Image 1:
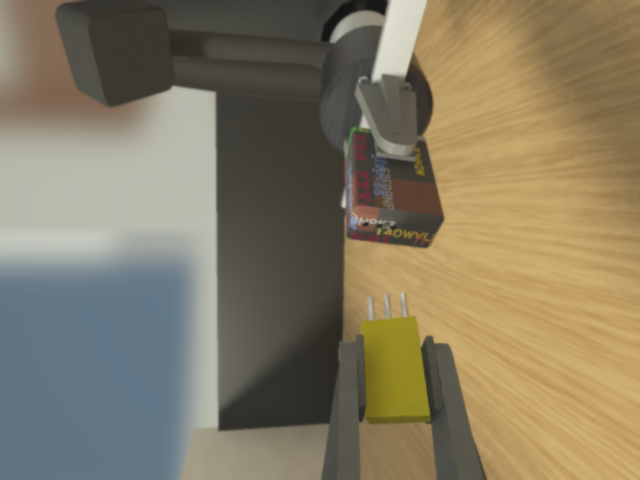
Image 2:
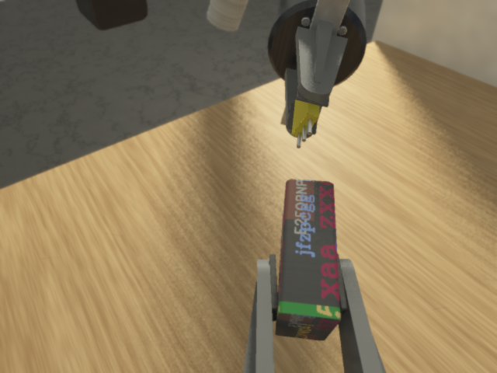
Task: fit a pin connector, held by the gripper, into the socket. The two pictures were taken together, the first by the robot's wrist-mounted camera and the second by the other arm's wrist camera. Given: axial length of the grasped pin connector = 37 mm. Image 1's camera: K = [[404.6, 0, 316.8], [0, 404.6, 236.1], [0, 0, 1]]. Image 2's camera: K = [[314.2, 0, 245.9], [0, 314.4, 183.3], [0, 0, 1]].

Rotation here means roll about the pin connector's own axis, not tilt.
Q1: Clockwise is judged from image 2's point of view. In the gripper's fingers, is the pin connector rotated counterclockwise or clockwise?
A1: clockwise
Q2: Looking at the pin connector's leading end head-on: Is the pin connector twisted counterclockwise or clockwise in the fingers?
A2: clockwise
